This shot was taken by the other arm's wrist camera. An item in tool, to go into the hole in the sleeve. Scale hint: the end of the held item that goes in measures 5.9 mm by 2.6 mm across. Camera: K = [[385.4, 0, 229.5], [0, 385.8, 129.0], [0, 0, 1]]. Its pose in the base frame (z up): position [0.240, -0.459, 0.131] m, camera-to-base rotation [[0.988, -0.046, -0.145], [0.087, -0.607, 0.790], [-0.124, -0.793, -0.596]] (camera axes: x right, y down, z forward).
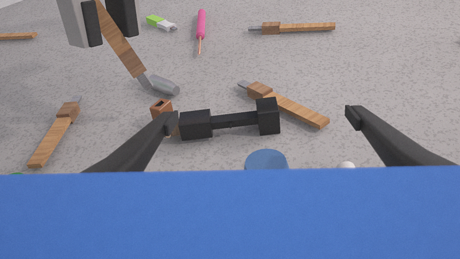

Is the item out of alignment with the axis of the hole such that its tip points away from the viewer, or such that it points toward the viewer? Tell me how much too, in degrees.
0°
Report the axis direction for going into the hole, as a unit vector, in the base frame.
[0.00, 0.00, -1.00]
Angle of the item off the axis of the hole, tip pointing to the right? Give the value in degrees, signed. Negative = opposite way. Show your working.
Tip at x=149, y=87
30 mm back along its center line: x=119, y=44
If it were straight, that would be at x=135, y=38
The difference has a component of 16.8 px to the left
At about 1.96 px/mm, that's 16.8 / 1.96 = 8.6 mm
Its tail end leans asin(8.6 / 30) = 17° that way, so its tip points to the right
Answer: 17
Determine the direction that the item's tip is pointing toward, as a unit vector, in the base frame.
[0.26, 0.11, -0.96]
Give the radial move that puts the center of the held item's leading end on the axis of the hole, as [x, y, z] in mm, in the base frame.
[3.6, -0.8, 0.0]
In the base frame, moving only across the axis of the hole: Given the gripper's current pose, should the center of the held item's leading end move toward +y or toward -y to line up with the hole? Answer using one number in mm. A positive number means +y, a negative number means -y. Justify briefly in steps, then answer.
Move to the right ≈ 3.1 mm, along [0.93, 0.37, 0.00]
Move away from the viewer ≈ -2.1 mm, along [-0.37, 0.93, 0.00]
y: 3.1 × 0.37 + -2.1 × 0.93 = -0.8 mm
Answer: -0.8
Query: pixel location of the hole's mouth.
x=159, y=103
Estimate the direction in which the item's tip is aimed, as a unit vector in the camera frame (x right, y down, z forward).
[0.39, 0.68, 0.62]
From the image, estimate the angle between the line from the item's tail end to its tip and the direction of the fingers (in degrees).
26°
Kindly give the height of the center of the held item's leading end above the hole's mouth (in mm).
10.5 mm
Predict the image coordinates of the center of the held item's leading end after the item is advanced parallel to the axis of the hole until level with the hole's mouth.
x=154, y=103
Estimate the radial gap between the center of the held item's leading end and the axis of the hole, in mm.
3.7 mm
